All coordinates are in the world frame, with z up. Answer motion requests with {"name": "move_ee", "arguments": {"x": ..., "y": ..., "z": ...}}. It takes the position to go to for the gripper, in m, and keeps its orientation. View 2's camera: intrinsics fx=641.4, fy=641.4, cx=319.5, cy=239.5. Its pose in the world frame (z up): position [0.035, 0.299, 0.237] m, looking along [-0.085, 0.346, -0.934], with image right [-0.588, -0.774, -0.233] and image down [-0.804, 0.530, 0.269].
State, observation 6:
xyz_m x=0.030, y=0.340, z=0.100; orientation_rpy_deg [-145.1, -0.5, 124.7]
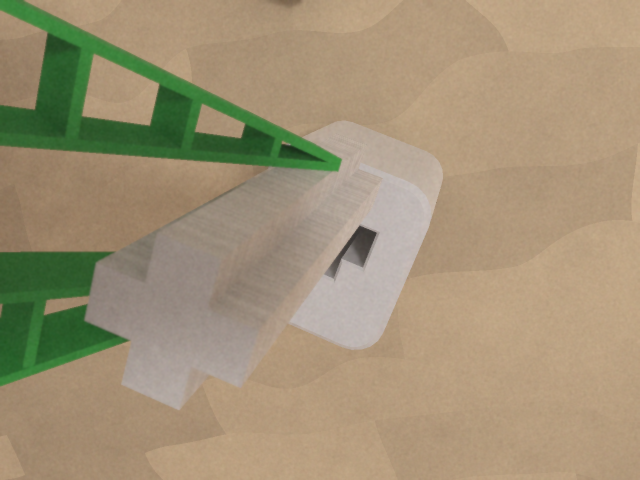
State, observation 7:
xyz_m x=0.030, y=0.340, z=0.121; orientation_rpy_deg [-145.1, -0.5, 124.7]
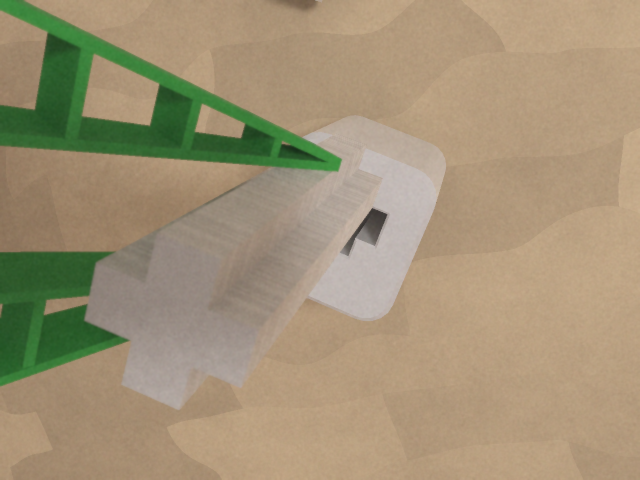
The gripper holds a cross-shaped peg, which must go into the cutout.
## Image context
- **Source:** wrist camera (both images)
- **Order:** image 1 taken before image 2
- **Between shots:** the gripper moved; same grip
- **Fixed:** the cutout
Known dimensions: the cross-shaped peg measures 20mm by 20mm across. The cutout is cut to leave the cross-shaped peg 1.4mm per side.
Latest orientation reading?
[-145.1, -0.5, 124.7]
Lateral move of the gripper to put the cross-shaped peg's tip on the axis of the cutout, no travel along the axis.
{"name": "move_ee", "arguments": {"x": 0.019, "y": 0.354, "z": 0.121}}
